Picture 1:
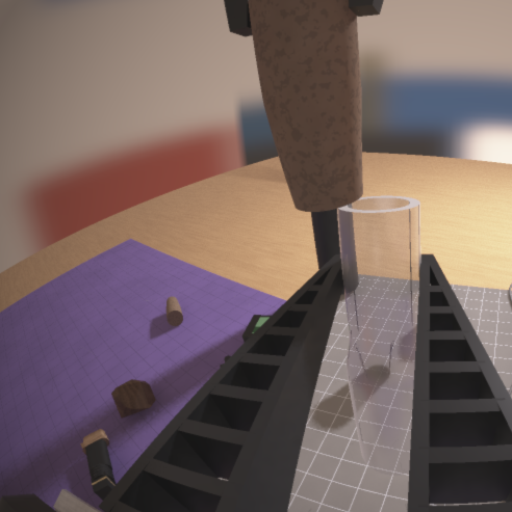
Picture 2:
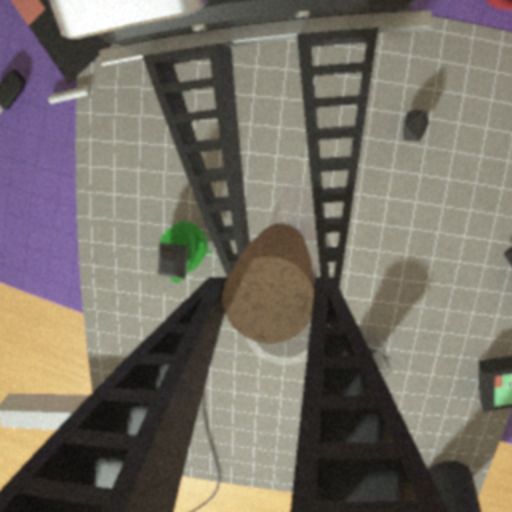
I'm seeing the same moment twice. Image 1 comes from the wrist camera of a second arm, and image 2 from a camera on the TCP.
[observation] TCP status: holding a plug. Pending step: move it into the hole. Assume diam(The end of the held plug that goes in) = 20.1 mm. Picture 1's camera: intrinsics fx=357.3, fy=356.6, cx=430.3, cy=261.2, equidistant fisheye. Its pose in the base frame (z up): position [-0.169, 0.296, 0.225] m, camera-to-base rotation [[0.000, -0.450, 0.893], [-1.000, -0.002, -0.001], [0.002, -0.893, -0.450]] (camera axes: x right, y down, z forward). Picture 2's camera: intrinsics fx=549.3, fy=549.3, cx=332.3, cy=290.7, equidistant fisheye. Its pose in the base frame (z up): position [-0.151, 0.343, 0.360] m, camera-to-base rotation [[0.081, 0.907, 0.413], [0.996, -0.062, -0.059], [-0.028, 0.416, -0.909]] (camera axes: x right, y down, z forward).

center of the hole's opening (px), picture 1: [378, 203]
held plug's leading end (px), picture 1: [328, 197]
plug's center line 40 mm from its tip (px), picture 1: [303, 14]
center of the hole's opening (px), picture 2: [282, 334]
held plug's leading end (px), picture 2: [280, 247]
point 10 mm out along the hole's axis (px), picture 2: [280, 351]
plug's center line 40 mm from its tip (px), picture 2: [270, 292]
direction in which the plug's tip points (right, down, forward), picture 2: [-0.03, -0.34, 0.94]
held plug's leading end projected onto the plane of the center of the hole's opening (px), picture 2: [283, 235]
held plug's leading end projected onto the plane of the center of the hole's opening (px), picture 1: [331, 238]
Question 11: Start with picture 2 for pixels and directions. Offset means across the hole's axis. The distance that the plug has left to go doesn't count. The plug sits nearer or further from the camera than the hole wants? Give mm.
Nearer, 38.6 mm.
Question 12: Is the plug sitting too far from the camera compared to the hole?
No
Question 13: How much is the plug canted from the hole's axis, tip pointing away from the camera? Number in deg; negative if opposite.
11
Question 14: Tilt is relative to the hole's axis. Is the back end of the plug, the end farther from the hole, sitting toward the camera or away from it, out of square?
Toward the camera
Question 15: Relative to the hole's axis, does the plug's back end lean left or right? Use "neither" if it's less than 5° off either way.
neither
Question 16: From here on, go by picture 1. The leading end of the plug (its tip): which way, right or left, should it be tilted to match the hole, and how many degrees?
Left, 5°
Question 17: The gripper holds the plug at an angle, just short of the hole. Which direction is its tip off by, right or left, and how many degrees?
Right, 5 degrees
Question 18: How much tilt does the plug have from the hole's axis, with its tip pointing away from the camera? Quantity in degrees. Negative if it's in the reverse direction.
9
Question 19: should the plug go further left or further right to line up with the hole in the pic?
further right
